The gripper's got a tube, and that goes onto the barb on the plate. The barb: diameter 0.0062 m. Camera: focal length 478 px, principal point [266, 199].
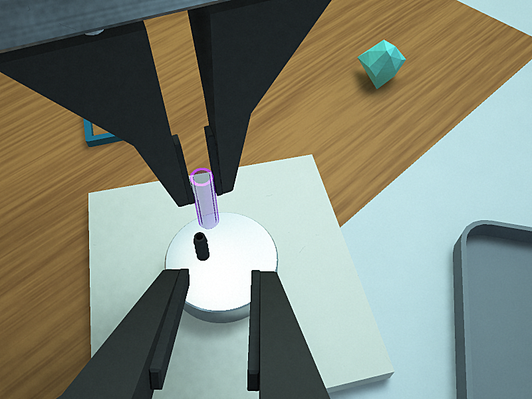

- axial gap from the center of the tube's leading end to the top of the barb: 4 mm
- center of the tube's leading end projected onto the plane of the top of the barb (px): [209, 225]
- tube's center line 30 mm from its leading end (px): [201, 177]
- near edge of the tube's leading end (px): [210, 229]

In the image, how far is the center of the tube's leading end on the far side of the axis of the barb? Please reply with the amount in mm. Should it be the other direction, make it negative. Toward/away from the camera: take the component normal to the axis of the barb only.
5

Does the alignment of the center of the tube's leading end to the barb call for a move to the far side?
no
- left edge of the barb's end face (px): [193, 237]
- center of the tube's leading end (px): [208, 220]
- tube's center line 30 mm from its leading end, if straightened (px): [201, 177]
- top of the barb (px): [199, 236]
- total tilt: 0°
